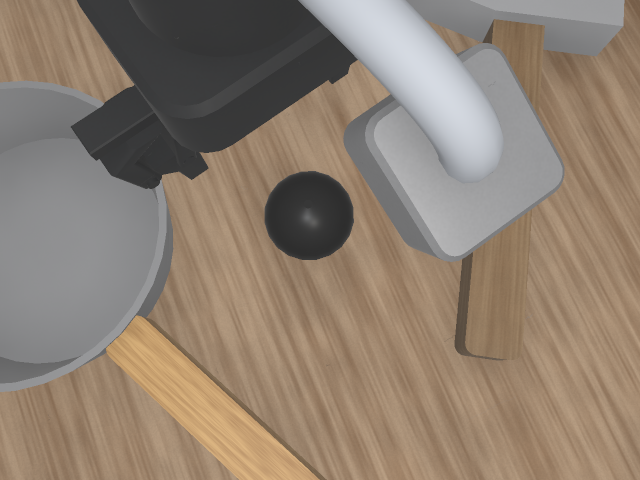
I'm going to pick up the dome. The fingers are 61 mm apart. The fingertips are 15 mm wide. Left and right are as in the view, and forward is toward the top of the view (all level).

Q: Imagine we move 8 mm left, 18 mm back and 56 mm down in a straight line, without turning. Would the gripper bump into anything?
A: Yes
